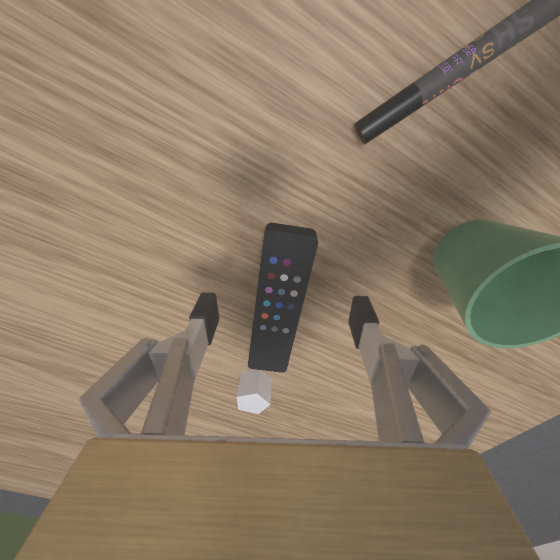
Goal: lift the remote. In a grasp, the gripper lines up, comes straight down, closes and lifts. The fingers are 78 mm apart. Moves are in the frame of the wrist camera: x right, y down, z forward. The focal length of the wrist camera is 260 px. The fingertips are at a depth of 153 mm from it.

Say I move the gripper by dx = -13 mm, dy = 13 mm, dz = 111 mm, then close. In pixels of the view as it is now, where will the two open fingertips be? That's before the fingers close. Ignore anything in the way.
(231, 307) and (307, 309)

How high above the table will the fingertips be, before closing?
13 mm

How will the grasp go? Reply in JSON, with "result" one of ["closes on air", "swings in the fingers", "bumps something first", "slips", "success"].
{"result": "success"}

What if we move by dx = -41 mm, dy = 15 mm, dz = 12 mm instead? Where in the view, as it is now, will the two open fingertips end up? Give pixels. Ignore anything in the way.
(158, 328) and (280, 331)

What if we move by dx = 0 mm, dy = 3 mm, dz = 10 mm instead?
(221, 310) and (346, 313)
